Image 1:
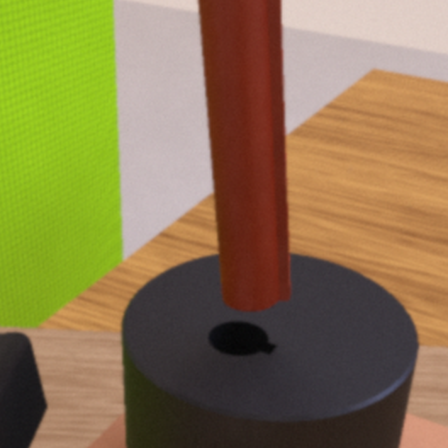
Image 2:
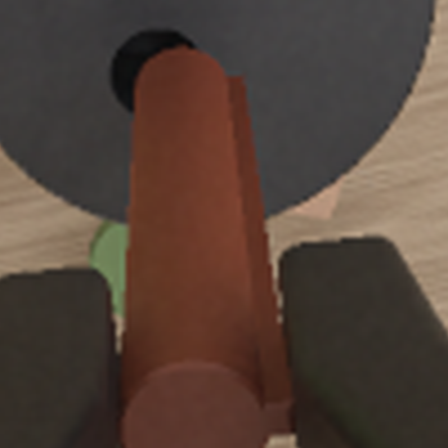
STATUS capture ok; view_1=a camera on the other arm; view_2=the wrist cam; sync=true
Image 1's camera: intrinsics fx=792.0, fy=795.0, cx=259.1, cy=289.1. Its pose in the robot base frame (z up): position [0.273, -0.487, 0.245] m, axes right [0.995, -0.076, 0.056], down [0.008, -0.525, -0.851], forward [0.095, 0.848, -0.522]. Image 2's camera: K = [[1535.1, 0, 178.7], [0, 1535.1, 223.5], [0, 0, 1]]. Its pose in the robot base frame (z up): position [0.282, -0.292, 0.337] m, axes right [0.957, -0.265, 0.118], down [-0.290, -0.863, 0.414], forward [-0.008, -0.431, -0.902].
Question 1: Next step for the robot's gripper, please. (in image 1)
Swing the held part's rear end 6.0° right and 2.0° closer to the camera, pivoting on its tip. Roll it 22.0° clockwise, as seen from its rear end. Move the held part 2.2 mm left. Then push it straight in.
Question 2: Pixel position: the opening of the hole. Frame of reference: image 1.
[238, 338]
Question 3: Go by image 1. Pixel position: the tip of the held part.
[251, 297]
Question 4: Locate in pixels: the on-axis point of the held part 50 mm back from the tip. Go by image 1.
[235, 31]
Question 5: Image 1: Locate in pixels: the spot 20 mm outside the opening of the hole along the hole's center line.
[243, 249]
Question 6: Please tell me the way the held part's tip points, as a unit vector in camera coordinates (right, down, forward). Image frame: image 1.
[0.05, 0.87, 0.49]
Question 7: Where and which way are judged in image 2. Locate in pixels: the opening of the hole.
[157, 74]
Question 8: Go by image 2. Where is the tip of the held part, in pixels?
[182, 92]
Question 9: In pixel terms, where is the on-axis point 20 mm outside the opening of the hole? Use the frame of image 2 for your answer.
[175, 131]
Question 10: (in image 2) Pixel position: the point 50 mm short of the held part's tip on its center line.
[188, 271]
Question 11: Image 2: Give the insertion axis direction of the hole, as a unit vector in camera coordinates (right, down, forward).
[-0.12, -0.41, 0.90]
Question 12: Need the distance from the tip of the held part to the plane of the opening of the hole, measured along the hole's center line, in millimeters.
9.3 mm
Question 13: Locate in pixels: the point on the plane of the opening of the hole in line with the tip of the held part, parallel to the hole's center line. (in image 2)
[173, 67]
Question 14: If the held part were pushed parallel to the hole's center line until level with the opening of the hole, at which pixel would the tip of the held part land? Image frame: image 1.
[249, 337]
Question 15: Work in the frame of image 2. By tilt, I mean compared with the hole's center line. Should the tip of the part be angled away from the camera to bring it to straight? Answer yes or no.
no
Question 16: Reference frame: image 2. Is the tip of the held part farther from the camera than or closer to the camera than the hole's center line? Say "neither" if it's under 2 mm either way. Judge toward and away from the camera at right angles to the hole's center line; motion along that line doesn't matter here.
neither
